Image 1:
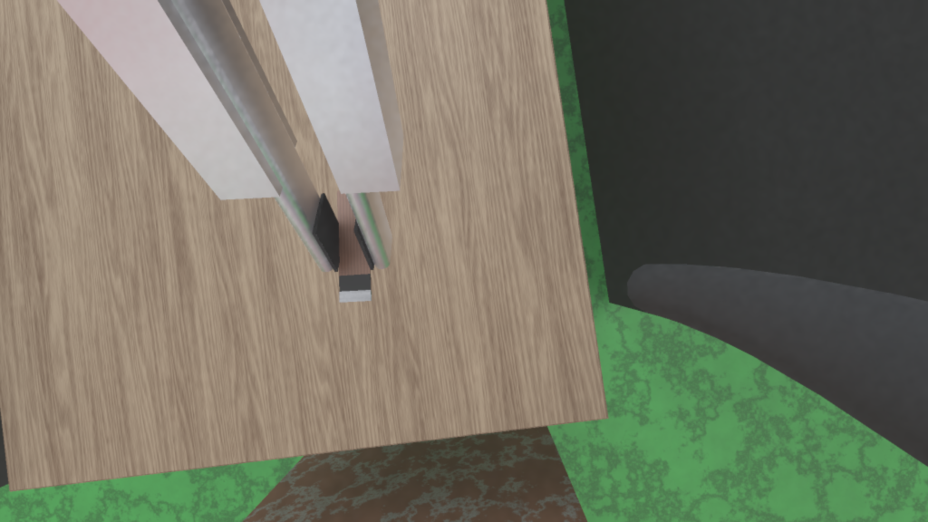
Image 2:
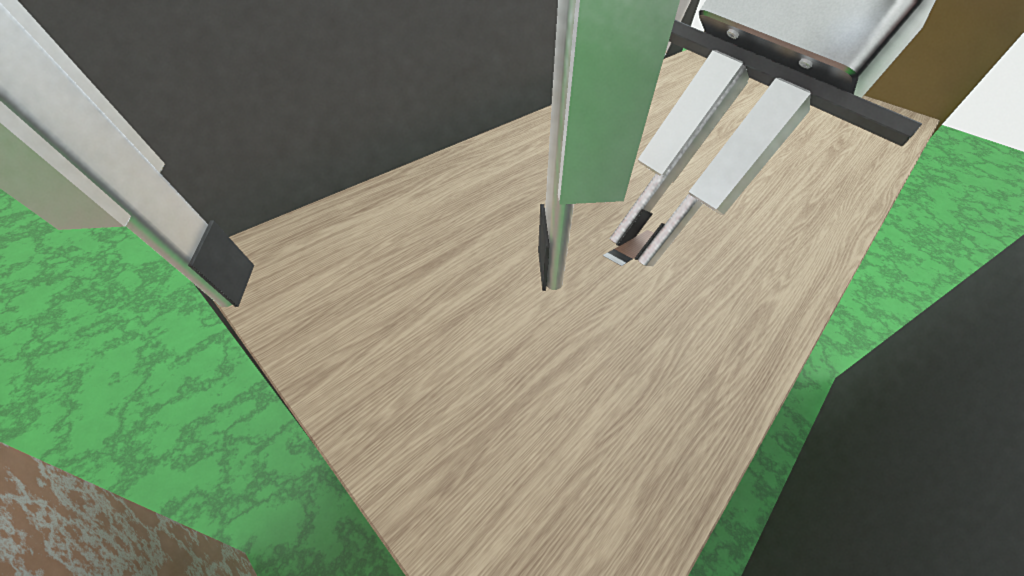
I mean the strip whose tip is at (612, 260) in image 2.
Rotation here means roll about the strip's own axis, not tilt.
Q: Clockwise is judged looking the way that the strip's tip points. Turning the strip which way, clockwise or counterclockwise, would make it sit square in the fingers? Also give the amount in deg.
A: Counterclockwise, 11 degrees

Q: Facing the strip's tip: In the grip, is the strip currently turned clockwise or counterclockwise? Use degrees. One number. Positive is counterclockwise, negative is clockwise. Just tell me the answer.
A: 11

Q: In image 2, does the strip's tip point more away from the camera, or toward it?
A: Toward

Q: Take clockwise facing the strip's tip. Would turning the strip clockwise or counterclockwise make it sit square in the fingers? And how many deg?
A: Clockwise, 11 degrees
